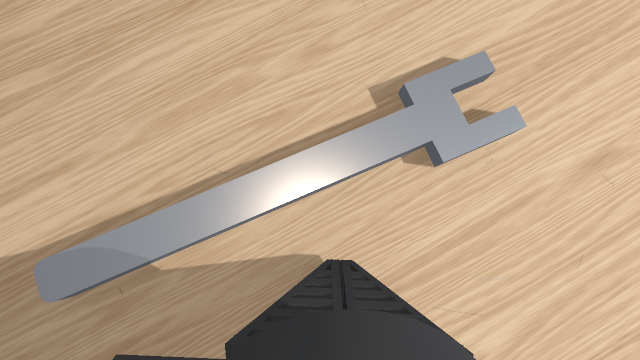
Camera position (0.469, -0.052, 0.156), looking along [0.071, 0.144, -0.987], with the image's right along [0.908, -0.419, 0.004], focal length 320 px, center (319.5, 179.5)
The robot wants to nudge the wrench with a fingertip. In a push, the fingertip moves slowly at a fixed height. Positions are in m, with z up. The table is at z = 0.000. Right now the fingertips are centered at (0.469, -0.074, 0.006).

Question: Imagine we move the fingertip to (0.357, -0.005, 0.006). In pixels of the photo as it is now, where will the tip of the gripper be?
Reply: (53, 241)

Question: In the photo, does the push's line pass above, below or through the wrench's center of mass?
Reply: Below it

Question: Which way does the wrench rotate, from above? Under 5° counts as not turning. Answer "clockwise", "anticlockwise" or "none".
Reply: clockwise

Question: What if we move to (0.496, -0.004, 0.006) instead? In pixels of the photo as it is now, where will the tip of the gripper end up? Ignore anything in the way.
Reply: (327, 118)
